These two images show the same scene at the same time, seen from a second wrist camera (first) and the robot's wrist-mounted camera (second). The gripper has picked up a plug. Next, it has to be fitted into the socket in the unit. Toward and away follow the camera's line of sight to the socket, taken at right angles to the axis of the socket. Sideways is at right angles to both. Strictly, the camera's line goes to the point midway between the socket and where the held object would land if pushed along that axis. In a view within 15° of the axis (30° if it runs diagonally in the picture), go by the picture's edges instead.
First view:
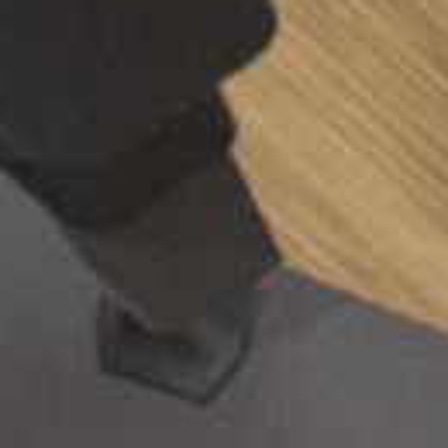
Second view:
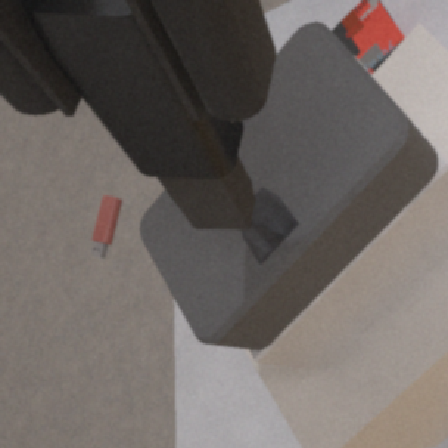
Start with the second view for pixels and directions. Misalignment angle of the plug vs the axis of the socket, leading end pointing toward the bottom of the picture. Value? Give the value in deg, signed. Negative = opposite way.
26
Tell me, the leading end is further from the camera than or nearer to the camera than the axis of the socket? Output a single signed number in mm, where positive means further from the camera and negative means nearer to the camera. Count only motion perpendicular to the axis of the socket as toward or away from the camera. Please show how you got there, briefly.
The second view: leading end at (228, 205), socket at (264, 222)
The first view: leading end at (189, 271), socket at (176, 325)
Let g be the gap along the axis, d the offset away from the second view's camera, and s the offset downward in the second view
s ≈ -0.1 mm
In the second view it looks 8.7 mm out along the axis: 0.74 g + 0.67 d = 8.7
In the first view it looks 5.8 mm out along the axis: 0.52 g - 0.8 d + 0.29 s = 5.8
Solving: g = 11.6 mm, d = 0.2 mm
Final answer: 0.2
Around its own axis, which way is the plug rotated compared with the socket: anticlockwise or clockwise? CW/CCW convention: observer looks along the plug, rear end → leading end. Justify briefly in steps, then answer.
Across its leading end, its midline runs from (201, 204) to (255, 205)
Matched to the socket, that would run from (202, 216) to (252, 193)
So it's rolled about 35° clockwise
Final answer: Clockwise
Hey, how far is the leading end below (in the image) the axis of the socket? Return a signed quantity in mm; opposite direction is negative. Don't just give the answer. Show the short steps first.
Leading end at (228, 205), socket at (264, 222)
Gap along the axis ≈ 11.5 mm
Pushed straight in, it lands at (263, 221)
Its miss has a component of 0.4 px toward the top of the picture
Scale that way ≈ 3.77 px/mm
Offset = 0.4 / 3.77 = 0.1 mm
Final answer: -0.1
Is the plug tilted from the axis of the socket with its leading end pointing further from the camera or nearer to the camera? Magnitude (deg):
13° further
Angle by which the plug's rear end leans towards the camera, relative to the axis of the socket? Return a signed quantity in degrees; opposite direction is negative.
13
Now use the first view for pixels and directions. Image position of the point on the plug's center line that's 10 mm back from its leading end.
(146, 200)
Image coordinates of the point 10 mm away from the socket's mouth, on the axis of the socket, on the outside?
(188, 277)
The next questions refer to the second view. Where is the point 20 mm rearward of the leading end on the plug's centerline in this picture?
(188, 138)
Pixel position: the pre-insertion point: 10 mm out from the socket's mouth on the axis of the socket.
(233, 208)
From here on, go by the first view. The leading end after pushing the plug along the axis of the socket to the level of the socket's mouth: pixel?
(175, 327)
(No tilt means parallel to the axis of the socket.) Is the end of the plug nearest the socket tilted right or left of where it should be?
right
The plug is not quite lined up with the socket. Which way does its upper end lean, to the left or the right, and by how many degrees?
To the left, 29°
